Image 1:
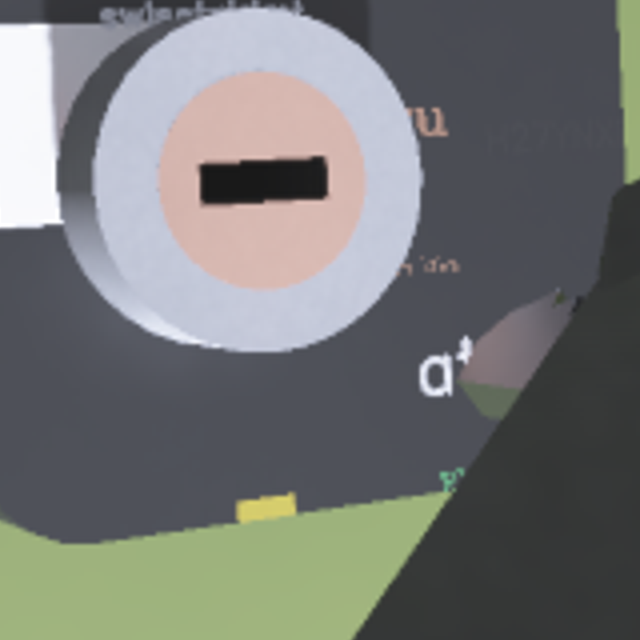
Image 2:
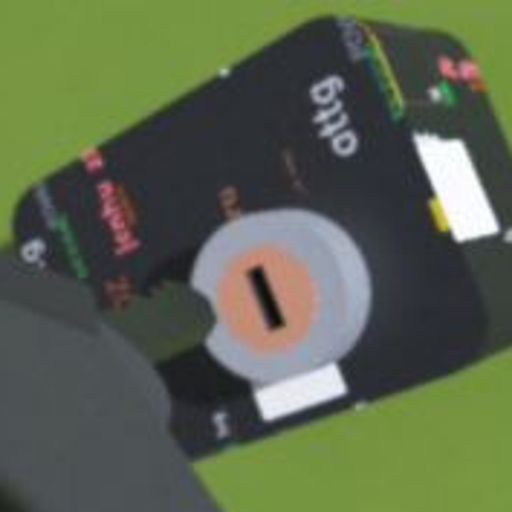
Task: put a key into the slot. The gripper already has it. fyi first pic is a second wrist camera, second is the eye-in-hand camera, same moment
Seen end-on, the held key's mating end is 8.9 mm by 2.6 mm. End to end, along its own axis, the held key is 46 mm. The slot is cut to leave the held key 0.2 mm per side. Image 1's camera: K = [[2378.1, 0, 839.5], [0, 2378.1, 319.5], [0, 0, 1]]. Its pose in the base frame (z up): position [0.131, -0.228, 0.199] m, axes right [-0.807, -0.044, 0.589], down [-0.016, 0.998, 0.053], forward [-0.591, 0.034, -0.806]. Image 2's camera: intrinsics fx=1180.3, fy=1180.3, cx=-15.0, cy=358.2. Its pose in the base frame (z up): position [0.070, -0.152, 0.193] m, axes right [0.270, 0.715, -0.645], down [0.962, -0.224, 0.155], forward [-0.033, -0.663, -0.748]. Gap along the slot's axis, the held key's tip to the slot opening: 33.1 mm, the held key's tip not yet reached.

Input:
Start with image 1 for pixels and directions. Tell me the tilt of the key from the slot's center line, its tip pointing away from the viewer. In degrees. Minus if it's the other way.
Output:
4.8
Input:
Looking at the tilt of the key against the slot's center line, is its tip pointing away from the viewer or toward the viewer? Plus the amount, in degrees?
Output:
Away, 4.8 degrees
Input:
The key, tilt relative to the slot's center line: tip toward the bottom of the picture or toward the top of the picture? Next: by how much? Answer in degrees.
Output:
Down, 0.9 degrees
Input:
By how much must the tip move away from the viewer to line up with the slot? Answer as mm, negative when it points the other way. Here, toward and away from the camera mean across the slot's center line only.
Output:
-1.6
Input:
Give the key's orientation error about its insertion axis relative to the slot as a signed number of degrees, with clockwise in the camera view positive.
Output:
-34.1°
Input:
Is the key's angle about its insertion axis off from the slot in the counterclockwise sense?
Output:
Yes.
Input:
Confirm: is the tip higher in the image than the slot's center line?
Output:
No
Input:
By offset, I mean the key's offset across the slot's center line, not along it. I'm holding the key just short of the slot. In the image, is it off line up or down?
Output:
down
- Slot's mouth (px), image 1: [264, 181]
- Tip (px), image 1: [506, 345]
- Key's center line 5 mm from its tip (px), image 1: [542, 349]
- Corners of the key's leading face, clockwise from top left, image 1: [476, 342], [510, 312], [536, 348], [502, 377]
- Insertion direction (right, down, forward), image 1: [-0.59, -0.05, 0.81]
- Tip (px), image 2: [195, 301]
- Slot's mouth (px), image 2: [265, 298]
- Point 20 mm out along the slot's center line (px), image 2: [190, 317]
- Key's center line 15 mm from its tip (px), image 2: [121, 330]
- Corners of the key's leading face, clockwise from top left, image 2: [190, 285], [209, 298], [199, 317], [181, 304]
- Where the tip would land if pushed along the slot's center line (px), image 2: [322, 271]
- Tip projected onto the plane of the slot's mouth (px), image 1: [277, 315]
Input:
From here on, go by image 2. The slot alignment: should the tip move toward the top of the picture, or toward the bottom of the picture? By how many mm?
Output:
Down, 1.7 mm
